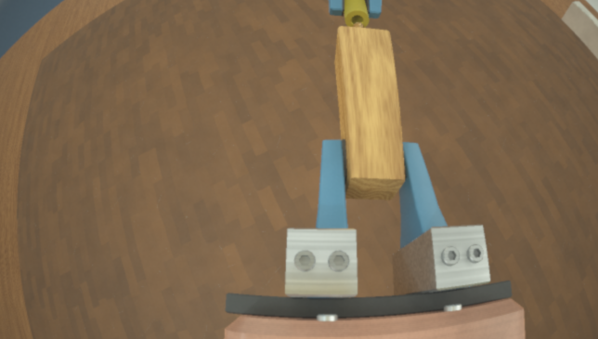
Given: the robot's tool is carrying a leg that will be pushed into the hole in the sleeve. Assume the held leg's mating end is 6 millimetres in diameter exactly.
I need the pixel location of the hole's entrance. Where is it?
[357, 20]
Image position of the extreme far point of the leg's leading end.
[359, 30]
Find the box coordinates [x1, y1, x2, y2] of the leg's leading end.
[353, 22, 363, 30]
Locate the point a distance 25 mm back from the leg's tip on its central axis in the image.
[361, 53]
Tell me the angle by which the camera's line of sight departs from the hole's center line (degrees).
32
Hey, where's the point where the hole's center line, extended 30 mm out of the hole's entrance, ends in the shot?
[362, 52]
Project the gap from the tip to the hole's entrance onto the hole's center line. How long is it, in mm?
4.0 mm
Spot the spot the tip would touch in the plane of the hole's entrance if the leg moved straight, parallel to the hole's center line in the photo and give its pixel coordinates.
[357, 22]
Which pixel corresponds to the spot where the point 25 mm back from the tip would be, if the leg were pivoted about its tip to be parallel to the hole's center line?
[362, 54]
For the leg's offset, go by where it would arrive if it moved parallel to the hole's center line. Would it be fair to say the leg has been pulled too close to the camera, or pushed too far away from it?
pushed
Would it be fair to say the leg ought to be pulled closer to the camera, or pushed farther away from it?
pulled
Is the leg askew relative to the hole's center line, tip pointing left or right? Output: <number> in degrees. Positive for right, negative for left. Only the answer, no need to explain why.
1
